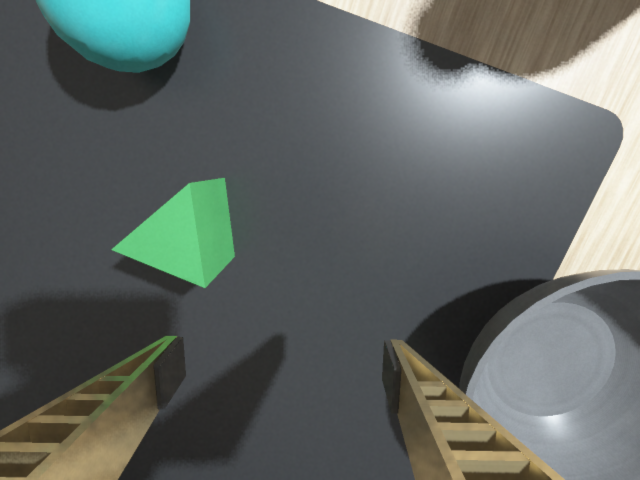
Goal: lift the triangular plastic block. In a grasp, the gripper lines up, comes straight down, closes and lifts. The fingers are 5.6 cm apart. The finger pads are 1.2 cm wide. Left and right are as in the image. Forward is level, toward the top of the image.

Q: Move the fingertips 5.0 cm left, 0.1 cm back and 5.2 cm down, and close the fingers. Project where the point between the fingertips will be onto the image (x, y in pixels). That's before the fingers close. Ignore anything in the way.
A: (180, 294)

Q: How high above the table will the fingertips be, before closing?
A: 2.2 cm

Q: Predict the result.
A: The fingers miss it, and close on air.

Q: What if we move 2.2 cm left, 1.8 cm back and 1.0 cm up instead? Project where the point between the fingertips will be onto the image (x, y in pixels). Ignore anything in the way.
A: (197, 438)

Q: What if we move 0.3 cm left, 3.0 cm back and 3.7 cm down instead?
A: (288, 375)

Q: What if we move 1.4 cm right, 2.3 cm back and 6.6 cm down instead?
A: (328, 327)
